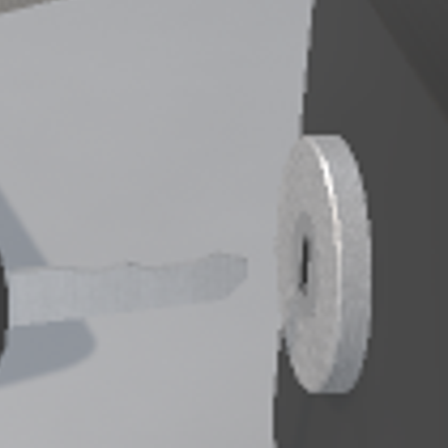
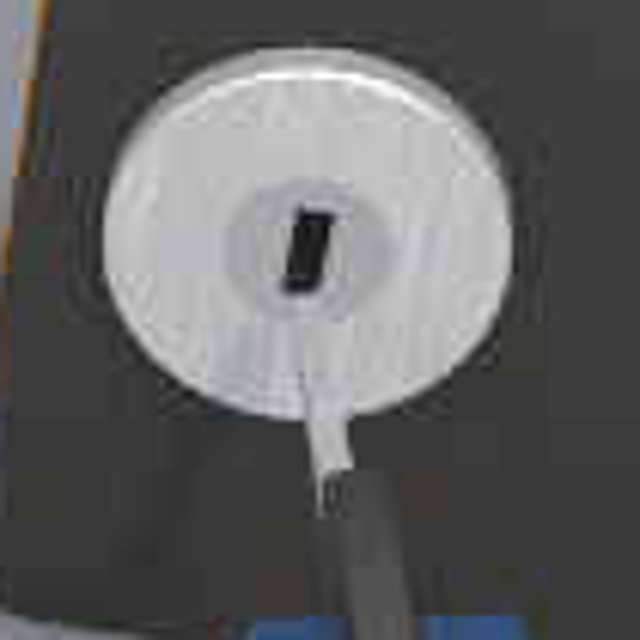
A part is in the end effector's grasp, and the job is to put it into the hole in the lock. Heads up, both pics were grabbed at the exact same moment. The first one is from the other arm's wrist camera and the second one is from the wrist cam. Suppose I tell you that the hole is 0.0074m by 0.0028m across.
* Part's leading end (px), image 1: [244, 267]
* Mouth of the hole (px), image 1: [305, 265]
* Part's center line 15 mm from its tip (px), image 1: [120, 282]
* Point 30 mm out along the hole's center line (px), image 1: [47, 275]
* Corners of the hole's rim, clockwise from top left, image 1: [305, 231], [310, 243], [304, 298], [299, 286]
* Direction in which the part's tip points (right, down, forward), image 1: [0.95, -0.13, 0.27]
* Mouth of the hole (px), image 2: [307, 253]
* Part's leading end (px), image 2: [305, 305]
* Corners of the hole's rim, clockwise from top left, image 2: [297, 207], [335, 213], [317, 298], [279, 292]
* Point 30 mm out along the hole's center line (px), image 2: [294, 502]
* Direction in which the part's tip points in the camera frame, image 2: [-0.14, -0.46, 0.88]
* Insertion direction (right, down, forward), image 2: [-0.02, -0.42, 0.91]
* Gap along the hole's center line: 7 mm
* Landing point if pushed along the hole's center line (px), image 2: [308, 252]
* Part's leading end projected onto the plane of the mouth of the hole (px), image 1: [305, 265]
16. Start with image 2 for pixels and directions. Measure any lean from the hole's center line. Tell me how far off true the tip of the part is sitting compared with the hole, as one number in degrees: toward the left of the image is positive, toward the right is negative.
7°
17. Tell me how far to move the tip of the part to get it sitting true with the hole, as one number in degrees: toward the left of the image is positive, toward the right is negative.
-7°
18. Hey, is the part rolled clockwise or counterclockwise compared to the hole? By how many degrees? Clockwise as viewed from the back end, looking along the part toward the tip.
13° counterclockwise
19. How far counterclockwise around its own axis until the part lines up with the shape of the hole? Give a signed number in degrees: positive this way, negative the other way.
-13
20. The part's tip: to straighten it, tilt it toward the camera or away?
Away, by 2°.
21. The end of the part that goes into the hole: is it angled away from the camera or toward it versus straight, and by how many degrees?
Toward the camera, 2°
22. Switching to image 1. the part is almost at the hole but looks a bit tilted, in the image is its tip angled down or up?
its tip is angled up.
